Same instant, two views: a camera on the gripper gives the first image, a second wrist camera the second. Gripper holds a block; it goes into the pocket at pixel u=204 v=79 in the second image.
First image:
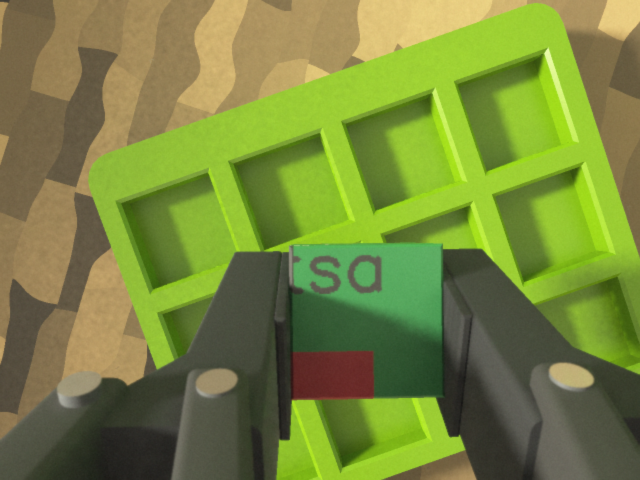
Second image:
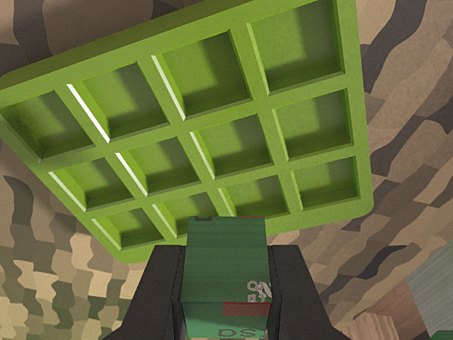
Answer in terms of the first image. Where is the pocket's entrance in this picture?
[370, 412]
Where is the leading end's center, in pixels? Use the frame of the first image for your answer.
[352, 300]
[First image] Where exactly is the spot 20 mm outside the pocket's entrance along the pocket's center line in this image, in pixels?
[378, 439]
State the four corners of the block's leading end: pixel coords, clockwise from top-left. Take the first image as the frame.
[296, 246], [406, 244], [407, 354], [297, 356]
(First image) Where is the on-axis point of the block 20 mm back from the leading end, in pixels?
[360, 312]
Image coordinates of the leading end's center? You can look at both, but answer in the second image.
[226, 237]
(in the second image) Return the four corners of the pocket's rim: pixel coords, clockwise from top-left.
[154, 57], [227, 32], [250, 99], [185, 118]
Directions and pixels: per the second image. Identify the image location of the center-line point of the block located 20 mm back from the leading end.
[226, 288]
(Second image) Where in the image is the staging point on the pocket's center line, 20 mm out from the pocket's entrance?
[201, 107]
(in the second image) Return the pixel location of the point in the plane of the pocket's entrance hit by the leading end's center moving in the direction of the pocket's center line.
[226, 162]
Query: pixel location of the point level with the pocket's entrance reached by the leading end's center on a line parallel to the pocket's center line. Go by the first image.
[341, 278]
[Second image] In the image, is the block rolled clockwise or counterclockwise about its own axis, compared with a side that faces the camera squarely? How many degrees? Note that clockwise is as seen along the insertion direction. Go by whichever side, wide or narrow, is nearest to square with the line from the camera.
0°
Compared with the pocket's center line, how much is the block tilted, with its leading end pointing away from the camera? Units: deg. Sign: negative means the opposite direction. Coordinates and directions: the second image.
-2
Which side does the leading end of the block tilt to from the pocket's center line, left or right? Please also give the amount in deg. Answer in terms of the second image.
0°
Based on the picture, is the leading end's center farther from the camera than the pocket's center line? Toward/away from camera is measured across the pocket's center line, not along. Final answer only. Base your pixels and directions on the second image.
Yes
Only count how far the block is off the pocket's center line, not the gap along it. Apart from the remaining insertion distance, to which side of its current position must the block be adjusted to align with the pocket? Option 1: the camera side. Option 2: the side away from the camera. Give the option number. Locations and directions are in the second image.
1
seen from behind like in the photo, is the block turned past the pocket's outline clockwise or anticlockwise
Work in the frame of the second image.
clockwise
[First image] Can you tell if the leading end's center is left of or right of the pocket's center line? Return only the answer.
Left
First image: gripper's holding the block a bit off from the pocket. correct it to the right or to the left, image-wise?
to the right
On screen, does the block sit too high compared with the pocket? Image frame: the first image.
Yes
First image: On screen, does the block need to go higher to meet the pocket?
No
